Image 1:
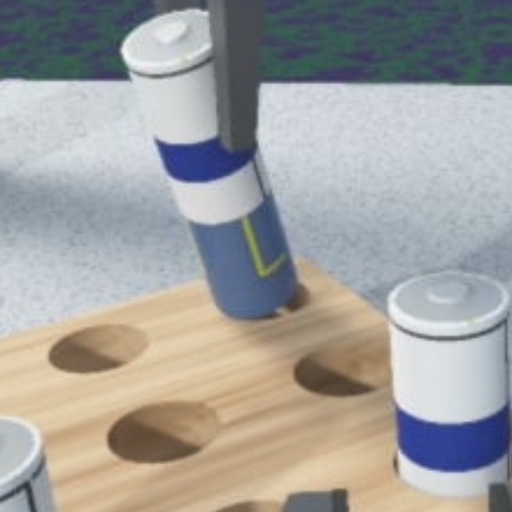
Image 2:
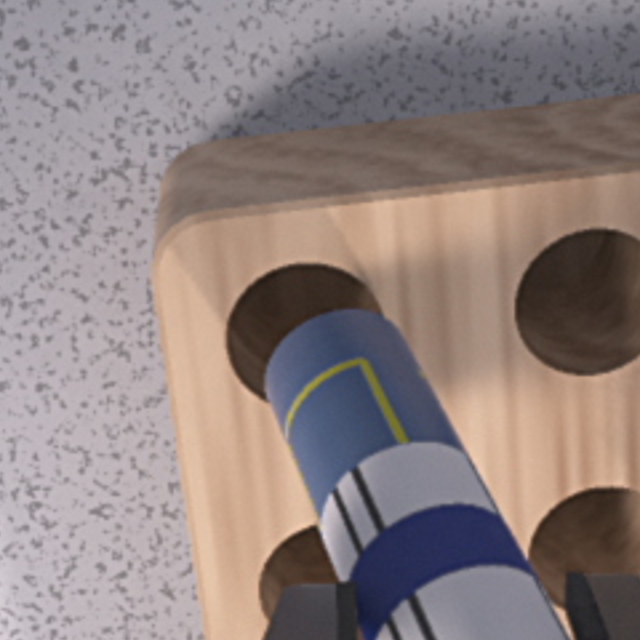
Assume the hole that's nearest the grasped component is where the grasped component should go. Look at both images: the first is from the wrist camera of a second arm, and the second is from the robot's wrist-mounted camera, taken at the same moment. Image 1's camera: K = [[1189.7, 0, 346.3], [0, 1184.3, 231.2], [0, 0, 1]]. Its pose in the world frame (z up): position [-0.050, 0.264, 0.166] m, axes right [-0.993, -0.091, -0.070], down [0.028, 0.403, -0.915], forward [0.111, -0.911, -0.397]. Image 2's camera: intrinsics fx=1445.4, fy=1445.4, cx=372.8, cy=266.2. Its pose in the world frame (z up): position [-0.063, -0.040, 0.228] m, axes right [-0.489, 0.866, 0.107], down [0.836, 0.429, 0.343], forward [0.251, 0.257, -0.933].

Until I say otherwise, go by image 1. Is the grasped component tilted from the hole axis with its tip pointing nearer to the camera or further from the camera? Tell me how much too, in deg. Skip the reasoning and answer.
further, 15°
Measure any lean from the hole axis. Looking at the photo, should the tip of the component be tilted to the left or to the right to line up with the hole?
To the left.
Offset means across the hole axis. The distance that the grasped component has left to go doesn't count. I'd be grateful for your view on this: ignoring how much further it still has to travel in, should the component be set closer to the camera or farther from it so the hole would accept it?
farther
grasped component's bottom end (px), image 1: [255, 288]
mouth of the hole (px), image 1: [263, 298]
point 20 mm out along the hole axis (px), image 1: [255, 223]
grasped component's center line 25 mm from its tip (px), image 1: [229, 207]
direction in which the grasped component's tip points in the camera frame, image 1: [0.19, 0.76, 0.63]
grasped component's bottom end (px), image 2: [336, 369]
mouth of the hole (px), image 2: [306, 338]
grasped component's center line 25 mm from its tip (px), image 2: [391, 486]
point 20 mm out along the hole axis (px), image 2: [316, 397]
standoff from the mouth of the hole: 5.1 mm
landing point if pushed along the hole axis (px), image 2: [334, 355]
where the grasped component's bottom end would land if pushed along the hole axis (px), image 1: [257, 307]
